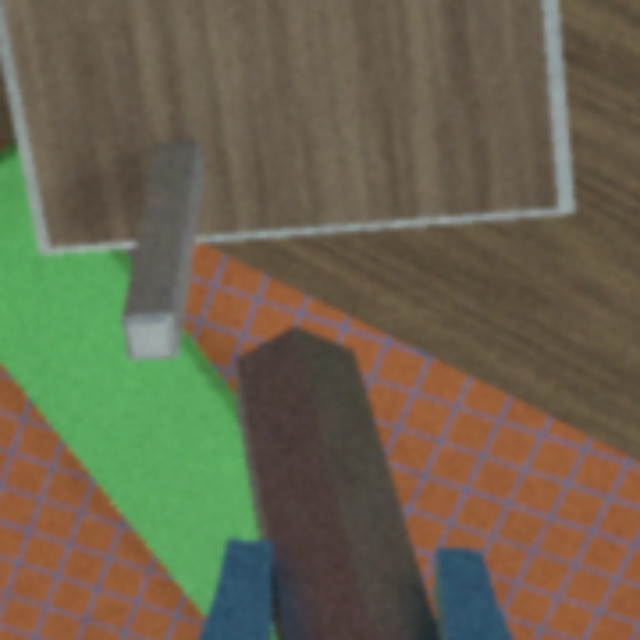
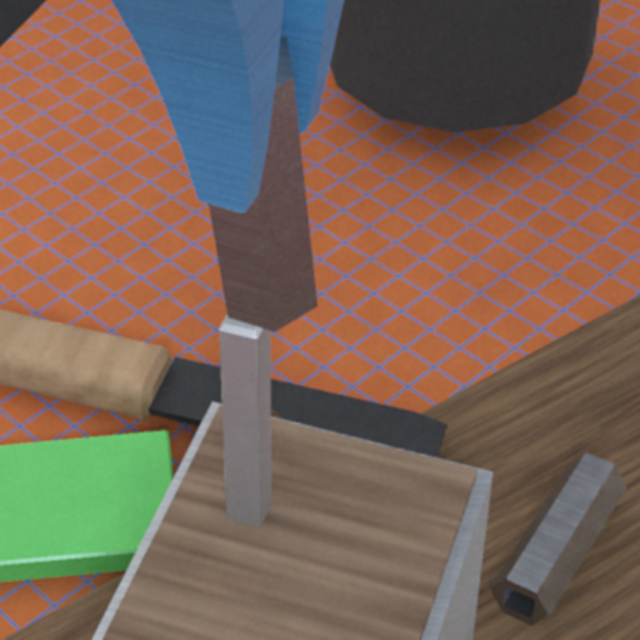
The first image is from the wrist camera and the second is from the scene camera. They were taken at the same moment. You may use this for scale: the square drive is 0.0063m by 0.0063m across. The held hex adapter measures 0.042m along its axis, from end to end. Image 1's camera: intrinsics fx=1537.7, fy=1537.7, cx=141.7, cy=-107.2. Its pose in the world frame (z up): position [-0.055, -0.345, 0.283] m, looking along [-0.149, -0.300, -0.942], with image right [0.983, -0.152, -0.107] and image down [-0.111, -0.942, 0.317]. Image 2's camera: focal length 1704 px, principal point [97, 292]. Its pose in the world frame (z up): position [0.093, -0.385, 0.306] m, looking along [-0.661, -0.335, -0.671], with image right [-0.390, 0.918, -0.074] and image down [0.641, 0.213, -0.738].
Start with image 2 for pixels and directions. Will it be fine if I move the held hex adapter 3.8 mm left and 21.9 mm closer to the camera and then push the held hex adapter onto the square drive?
No. That move goes the wrong way. Swing the held hex adapter's back end 5 deg right and 8 deg farther from the camera, pivoting on its leading end. Turn it 6 deg counterclockwise, as seen from its back end. Shift the held hex adapter 3.8 mm left and 21.9 mm farther from the camera. Then slide it straight on.
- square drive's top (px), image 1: [149, 341]
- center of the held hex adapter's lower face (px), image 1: [295, 381]
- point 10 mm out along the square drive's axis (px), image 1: [140, 392]
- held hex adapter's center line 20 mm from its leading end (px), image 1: [327, 521]
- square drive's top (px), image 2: [244, 317]
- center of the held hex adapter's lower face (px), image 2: [270, 293]
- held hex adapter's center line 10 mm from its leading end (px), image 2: [263, 244]
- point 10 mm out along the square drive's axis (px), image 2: [243, 268]
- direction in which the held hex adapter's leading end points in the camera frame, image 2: [0.16, 0.64, 0.75]
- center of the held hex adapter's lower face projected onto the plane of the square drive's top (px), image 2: [271, 420]
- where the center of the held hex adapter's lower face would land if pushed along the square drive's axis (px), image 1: [297, 250]

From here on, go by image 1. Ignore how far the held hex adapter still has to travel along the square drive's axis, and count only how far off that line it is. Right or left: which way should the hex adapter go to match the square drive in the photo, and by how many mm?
Left, 16.4 mm

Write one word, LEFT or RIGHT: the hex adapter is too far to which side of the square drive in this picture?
RIGHT
